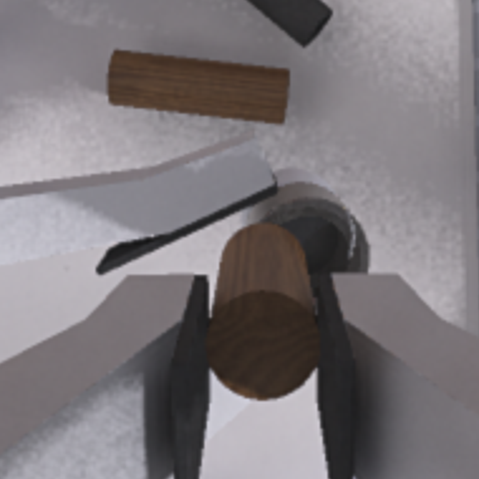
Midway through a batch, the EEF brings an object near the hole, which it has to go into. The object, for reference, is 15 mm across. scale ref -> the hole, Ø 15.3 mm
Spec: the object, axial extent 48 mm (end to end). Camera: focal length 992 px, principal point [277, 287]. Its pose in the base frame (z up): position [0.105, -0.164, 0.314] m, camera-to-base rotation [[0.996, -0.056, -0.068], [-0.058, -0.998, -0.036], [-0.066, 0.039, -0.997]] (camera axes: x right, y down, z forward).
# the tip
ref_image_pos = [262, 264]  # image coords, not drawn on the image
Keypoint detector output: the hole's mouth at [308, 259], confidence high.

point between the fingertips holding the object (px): [263, 336]
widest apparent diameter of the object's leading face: 85 px
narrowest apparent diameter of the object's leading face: 82 px
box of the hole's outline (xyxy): [266, 217, 350, 300]
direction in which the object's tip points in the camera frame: [-0.02, -0.25, 0.97]
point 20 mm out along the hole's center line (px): [319, 284]
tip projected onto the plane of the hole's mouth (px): [262, 261]
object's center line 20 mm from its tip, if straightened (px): [268, 291]
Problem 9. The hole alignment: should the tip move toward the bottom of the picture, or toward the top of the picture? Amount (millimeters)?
0.4 mm up
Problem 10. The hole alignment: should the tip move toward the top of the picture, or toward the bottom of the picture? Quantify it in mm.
0.4 mm up
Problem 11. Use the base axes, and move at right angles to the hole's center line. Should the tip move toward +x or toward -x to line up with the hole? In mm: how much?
8.2 mm +x
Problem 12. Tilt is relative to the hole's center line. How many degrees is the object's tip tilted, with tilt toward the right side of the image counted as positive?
2°
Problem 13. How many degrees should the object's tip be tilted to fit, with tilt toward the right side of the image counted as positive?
-2°
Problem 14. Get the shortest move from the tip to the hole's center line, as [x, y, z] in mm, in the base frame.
[8.2, 0.0, -0.9]
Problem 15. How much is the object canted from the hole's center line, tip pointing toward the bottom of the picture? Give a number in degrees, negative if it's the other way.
-1
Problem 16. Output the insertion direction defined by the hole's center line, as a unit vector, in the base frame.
[-0.11, 0.20, -0.97]
